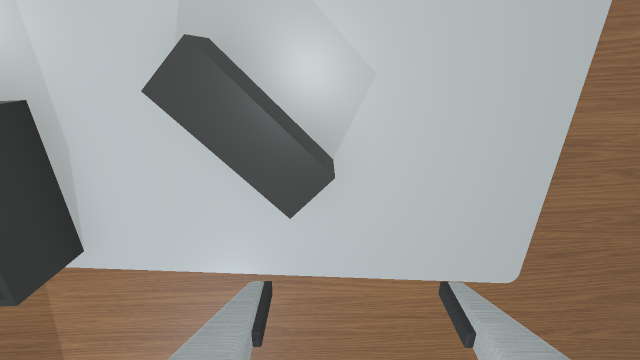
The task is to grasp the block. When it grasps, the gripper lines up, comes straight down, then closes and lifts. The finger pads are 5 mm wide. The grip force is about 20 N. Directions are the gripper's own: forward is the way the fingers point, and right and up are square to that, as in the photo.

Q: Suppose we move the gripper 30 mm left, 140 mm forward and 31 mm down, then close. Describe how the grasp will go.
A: It slips out as the fingers close.

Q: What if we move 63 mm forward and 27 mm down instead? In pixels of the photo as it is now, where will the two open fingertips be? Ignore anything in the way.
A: [293, 245] and [389, 245]

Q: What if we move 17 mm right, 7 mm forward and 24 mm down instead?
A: [328, 327] and [471, 328]

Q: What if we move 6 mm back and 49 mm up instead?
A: [255, 132] and [478, 132]

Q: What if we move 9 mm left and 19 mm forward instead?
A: [255, 250] and [395, 250]

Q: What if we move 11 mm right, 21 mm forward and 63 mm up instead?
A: [309, 60] and [483, 60]

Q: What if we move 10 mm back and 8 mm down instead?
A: [268, 335] and [447, 336]
